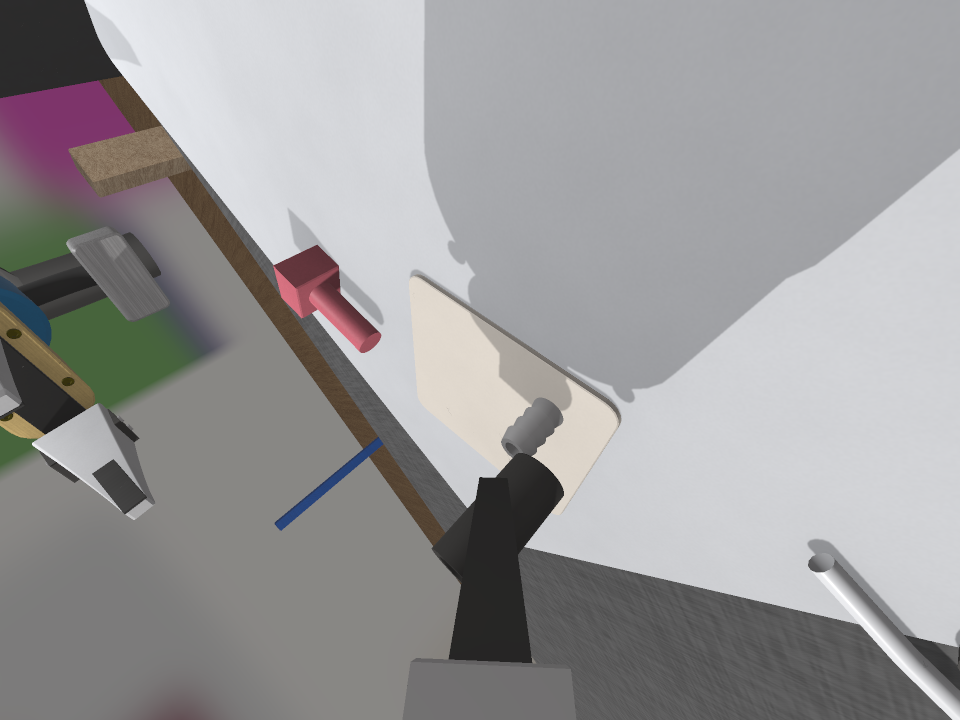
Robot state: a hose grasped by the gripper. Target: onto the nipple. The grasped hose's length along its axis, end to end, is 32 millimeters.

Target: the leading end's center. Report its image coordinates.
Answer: [539, 474]
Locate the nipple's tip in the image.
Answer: [512, 449]
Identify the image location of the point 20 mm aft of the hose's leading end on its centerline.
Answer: [490, 533]
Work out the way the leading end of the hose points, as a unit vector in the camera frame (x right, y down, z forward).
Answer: [0.67, -0.61, 0.43]
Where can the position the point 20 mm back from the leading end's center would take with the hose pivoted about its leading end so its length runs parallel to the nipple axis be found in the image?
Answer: [491, 531]
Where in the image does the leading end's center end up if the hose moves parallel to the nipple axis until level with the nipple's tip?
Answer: [542, 471]
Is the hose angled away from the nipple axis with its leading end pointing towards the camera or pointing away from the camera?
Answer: towards
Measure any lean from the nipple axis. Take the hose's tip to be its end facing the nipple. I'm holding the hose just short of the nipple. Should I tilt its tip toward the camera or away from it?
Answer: Away from the camera.
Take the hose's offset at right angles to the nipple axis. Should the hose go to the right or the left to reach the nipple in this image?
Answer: The left
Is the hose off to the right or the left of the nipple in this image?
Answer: The right
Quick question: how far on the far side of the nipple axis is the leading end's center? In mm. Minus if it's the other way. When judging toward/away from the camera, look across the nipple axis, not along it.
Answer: -2.7
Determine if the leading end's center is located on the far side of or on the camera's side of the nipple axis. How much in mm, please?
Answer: 2.7 mm to the camera's side
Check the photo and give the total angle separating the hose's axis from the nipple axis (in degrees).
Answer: 6
